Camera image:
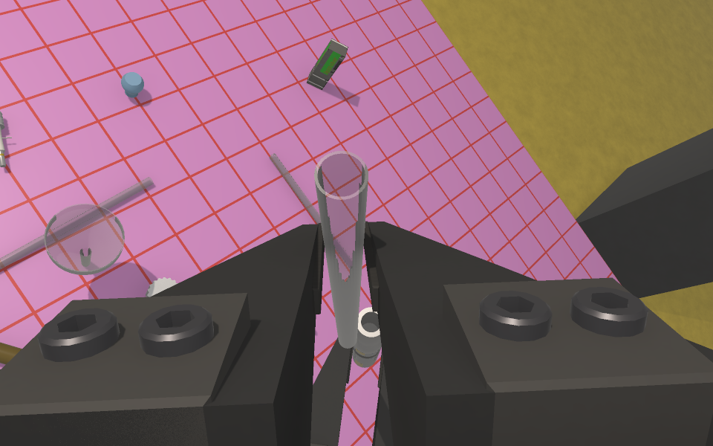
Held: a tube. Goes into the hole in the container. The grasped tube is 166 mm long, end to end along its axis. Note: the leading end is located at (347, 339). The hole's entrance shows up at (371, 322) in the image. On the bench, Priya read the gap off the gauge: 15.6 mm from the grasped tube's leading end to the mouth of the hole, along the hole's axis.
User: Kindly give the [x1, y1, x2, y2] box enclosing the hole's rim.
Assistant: [361, 311, 381, 332]

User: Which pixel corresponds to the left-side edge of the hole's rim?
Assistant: (361, 322)

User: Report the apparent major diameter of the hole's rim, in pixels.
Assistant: 21

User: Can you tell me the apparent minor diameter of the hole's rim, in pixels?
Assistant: 20

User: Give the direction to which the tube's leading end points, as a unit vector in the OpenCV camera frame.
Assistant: [-0.01, 0.36, 0.93]

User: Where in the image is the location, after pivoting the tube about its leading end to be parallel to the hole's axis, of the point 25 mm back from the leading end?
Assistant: (347, 329)

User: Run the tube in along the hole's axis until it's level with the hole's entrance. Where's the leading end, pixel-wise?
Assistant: (347, 343)

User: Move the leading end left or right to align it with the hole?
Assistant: Right

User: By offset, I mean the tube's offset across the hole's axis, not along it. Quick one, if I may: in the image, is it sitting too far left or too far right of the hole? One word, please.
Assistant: left

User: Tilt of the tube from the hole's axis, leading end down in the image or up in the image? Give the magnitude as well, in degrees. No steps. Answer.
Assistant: 0°

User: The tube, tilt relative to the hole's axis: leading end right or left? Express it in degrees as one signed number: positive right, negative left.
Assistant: 0

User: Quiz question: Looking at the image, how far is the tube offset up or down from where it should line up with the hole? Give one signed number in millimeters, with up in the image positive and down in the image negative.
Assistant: -10 mm

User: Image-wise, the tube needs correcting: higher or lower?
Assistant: Higher
